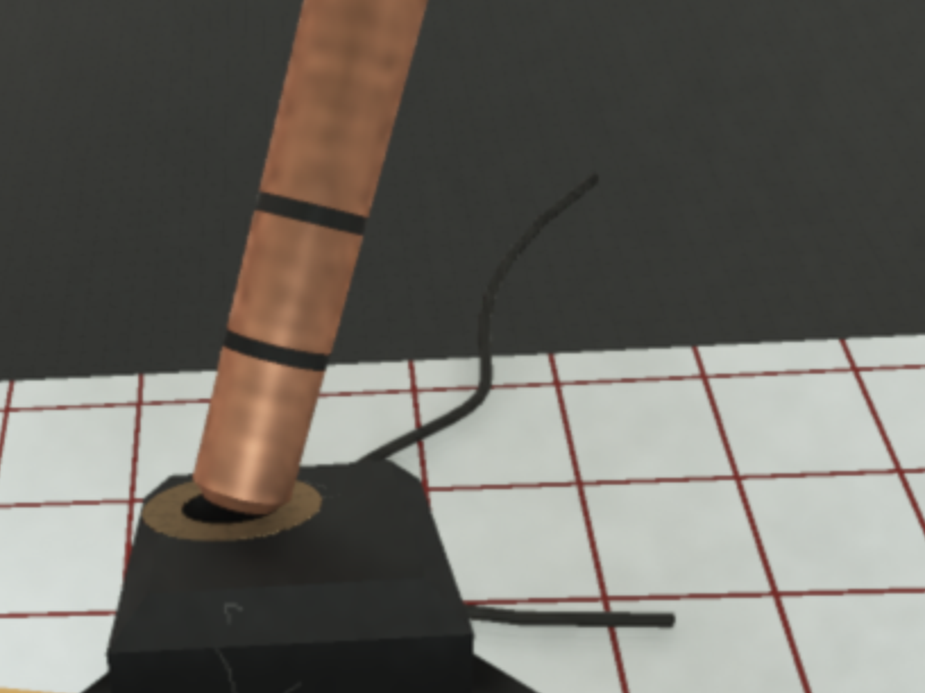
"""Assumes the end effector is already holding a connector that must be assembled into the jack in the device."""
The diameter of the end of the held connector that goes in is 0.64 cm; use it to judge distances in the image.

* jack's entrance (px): (231, 506)
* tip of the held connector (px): (237, 502)
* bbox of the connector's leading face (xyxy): [203, 491, 271, 514]
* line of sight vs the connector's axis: 77°
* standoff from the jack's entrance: 1.4 mm
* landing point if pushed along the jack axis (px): (239, 522)
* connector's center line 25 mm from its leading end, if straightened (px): (208, 42)
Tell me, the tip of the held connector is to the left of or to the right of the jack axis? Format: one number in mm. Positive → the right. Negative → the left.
+0.4
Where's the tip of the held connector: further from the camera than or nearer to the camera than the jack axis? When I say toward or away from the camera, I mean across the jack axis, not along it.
nearer
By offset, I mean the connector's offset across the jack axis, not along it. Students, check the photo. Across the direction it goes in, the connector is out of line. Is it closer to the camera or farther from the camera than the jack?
Closer
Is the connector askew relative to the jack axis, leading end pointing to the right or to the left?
left
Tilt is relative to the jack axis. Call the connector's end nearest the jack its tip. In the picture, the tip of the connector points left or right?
left
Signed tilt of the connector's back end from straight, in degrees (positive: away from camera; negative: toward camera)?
+6°
